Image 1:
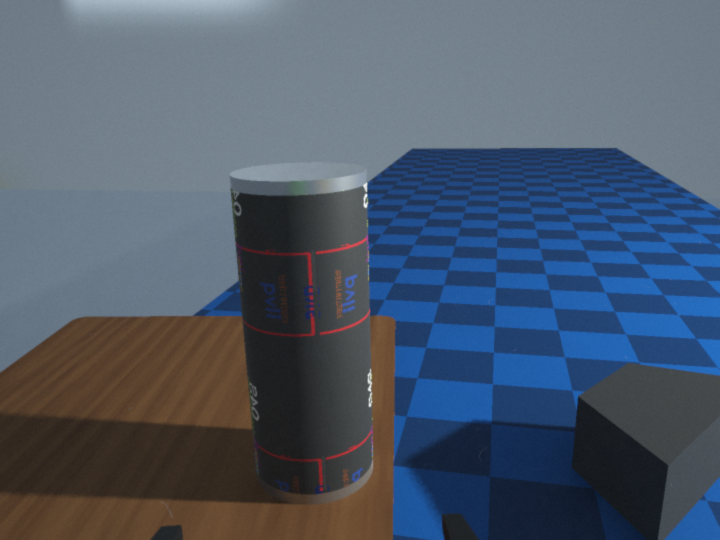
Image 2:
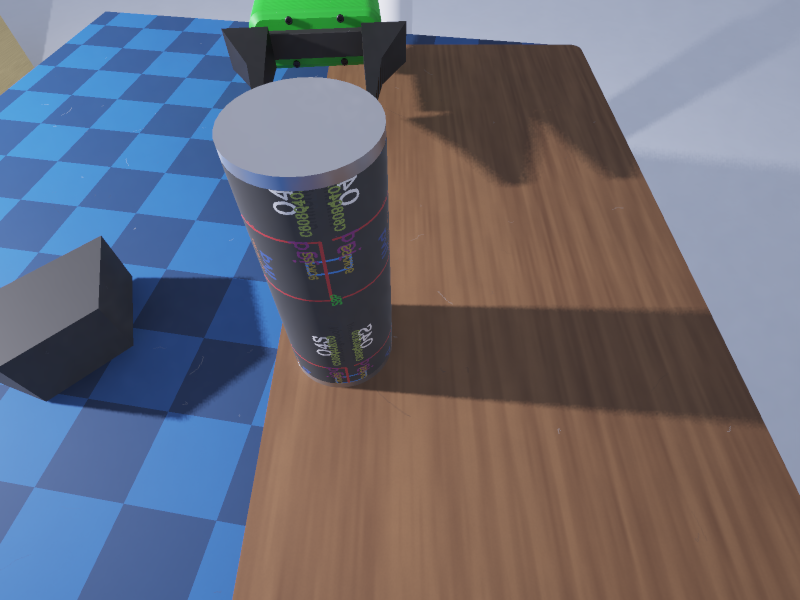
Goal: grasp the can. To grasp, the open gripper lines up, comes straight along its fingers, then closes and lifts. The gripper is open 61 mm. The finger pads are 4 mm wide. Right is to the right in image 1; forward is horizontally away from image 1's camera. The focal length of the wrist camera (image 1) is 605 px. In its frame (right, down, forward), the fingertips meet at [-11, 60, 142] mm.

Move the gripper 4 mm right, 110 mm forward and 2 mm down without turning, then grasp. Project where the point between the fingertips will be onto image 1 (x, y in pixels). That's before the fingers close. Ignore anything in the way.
[342, 342]

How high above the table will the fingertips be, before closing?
65 mm

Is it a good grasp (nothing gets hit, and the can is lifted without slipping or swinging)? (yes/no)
no

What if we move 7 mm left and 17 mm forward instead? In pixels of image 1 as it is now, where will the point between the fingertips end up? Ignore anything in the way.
[290, 480]

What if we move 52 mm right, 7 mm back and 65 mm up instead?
[564, 264]

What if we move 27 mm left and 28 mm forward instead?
[222, 456]

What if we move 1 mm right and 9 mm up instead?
[315, 494]
